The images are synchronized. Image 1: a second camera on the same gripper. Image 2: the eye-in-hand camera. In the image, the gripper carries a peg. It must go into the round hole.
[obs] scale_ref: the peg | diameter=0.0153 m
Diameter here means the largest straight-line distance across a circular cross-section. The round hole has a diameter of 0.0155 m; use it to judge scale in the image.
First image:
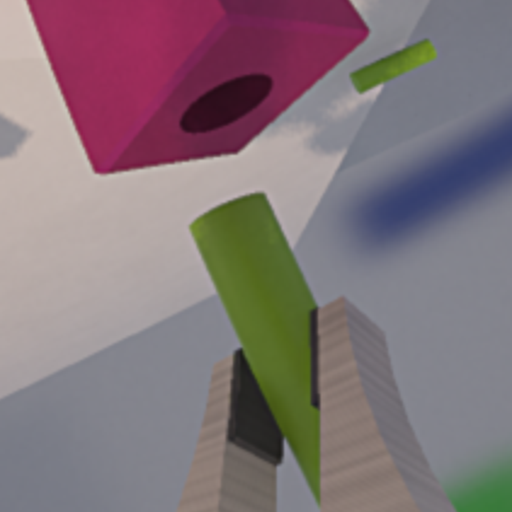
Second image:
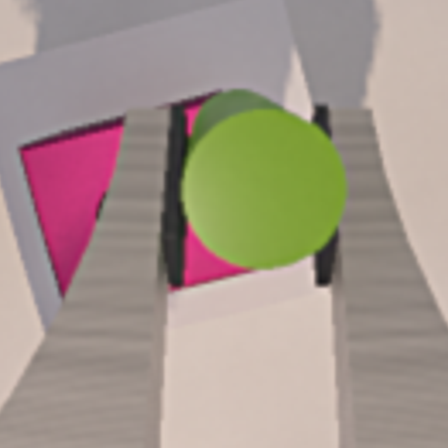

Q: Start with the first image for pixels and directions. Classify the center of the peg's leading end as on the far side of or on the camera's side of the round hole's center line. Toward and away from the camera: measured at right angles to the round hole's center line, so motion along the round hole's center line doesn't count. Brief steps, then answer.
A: The first image: tip at [227, 211], round hole at [227, 104]
The second image: tip at [238, 136], round hole at [139, 219]
Let g be the gap along the axis, d the offset away from the first image's camera, and s the offset to the right in the first image
s ≈ -8.0 mm
In the first image it looks 17.0 mm out along the axis: 0.92 g + 0.39 d + 0.02 s = 17.0
In the second image it looks -20.1 mm out along the axis: 0.23 g - 0.97 d + 0.12 s = -20.1
Solving: g = 9.3 mm, d = 21.9 mm
Answer: Far side
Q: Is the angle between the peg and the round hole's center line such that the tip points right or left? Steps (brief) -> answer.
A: Tip at [227, 211]
30 mm back along its center line: [297, 363]
If it were straight, that would be at [304, 360]
The difference has a component of 8.6 px left
At about 5.68 px/mm, that's 8.6 / 5.68 = 1.5 mm
Its tail end leans asin(1.5 / 30) = 3° that way, so its tip points right
Answer: Right
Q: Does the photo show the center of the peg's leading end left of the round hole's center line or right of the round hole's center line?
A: Left
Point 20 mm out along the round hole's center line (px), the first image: [289, 220]
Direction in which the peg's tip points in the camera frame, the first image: [-0.42, -0.90, 0.12]
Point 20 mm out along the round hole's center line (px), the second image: [122, 244]
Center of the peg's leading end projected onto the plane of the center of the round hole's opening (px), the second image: [239, 131]
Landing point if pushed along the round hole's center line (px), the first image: [205, 167]
